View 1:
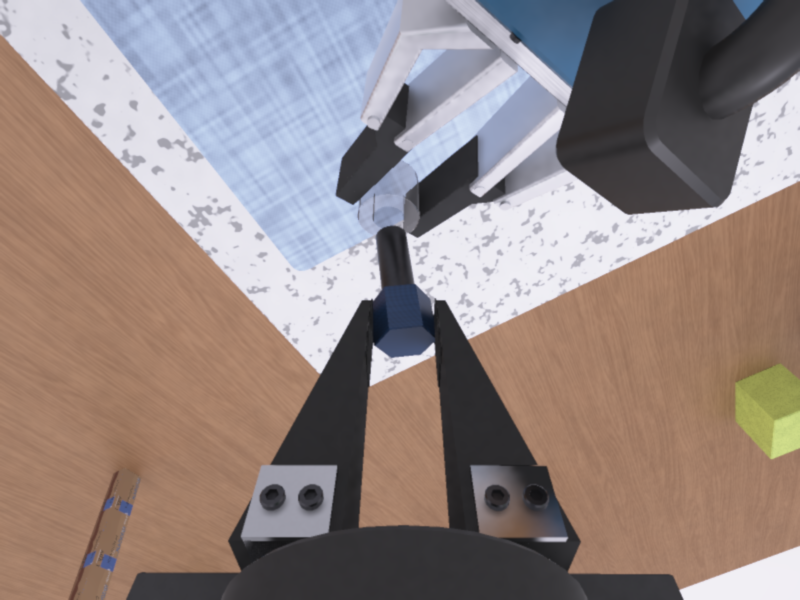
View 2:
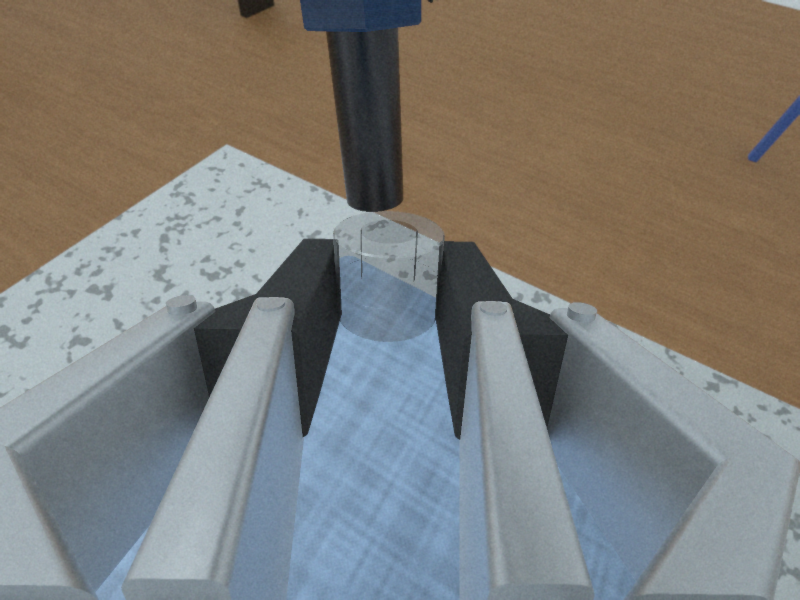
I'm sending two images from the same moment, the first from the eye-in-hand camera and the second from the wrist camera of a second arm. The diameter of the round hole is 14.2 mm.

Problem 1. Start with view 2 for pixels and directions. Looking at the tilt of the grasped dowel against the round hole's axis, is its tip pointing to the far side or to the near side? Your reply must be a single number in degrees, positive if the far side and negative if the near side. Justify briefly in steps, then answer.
If it were straight, the grasped dowel would be seen about 70° from end-on
It's seen about 65° from end-on
Its back end leans 70 - 65 = 5° to the near side, so its tip points to the far side
Answer: +5
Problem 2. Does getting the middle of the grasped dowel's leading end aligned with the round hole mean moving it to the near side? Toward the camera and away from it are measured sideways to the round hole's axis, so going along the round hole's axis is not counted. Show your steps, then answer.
View 2: tip at (375, 198), round hole at (389, 231)
View 1: tip at (391, 236), round hole at (388, 218)
Let g be the gap along the axis, d the offset away from view 2's camera, and s the offset to the right in view 2
s ≈ -3.5 mm
In view 2 it looks 7.6 mm out along the axis: 0.91 g + 0.41 d + 0.01 s = 7.6
In view 1 it looks 1.3 mm across the axis (right is positive): -0.54 d - 0.84 s = 1.3
Solving: g = 7.0 mm, d = 3.0 mm
Answer: Yes
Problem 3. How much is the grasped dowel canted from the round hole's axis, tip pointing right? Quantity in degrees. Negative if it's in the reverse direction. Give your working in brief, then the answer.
Tip at (375, 198)
30 mm back along its center line: (364, 57)
If it were straight, that would be at (375, 56)
The difference has a component of 11.0 px left
At about 5.0 px/mm, that's 11.0 / 5.0 = 2.2 mm
Its back end leans asin(2.2 / 30) = 4° that way, so its tip points right
Answer: +4
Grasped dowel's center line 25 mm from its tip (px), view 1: (397, 280)
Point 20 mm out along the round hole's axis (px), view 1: (387, 252)
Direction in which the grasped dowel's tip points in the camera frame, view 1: [-0.11, -0.79, 0.60]
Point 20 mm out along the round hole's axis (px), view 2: (391, 147)
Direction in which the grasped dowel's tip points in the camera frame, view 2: [0.03, 0.78, 0.63]
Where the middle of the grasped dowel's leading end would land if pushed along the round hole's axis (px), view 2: (375, 225)
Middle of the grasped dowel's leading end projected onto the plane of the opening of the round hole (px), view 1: (391, 225)
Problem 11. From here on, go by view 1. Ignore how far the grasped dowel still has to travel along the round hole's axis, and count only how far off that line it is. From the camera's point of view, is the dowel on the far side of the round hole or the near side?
The far side
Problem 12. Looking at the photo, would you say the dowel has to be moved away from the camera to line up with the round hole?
No
